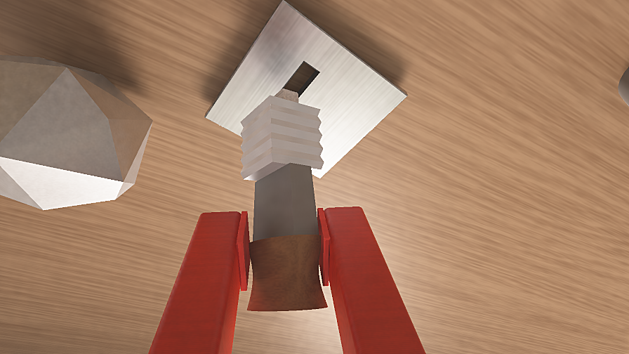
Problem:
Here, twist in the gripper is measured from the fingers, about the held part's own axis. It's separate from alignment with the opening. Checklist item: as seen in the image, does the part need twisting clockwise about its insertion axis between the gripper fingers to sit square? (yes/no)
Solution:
No
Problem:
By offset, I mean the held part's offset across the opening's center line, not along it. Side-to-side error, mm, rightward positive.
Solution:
-7.2 mm
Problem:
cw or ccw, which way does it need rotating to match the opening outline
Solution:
cw
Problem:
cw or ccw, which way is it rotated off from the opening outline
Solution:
ccw
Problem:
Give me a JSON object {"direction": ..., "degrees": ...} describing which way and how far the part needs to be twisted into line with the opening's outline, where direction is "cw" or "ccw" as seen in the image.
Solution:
{"direction": "cw", "degrees": 4}
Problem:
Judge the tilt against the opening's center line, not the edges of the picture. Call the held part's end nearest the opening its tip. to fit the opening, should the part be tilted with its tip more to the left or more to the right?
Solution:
right
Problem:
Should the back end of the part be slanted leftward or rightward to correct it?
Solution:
It should be slanted leftward.
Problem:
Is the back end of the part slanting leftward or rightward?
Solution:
It slants rightward.
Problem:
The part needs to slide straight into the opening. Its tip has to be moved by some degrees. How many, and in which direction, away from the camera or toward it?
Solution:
29 degrees, away from the camera.
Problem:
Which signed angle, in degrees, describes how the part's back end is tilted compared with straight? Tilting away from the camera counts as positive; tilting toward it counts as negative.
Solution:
+29°
